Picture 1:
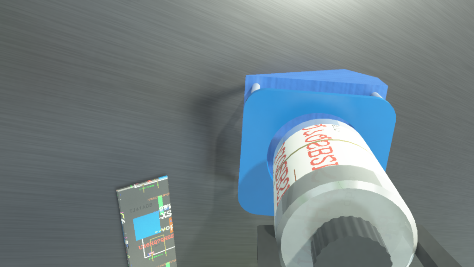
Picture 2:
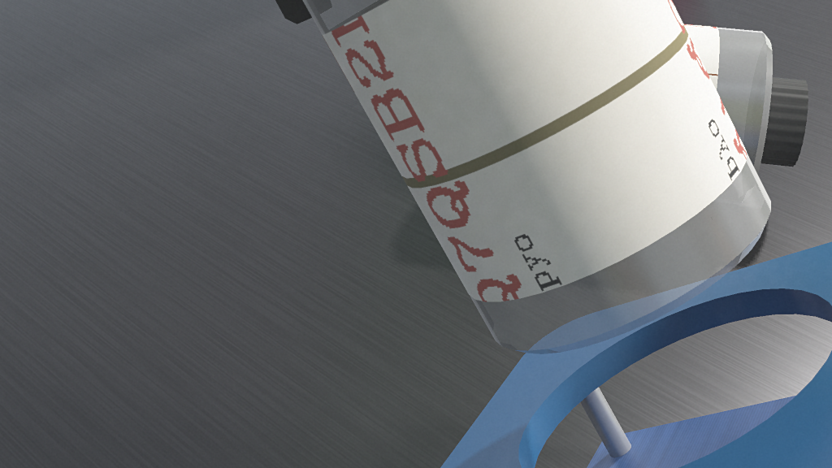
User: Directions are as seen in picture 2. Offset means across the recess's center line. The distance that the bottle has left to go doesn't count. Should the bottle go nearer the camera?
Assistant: Yes
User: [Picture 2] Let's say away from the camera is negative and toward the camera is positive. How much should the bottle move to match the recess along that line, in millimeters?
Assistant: +5.5 mm
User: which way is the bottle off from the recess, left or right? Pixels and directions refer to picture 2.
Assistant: right
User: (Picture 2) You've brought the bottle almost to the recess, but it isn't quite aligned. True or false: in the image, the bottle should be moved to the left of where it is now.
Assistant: True
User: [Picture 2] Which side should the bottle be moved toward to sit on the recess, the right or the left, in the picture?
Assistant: left
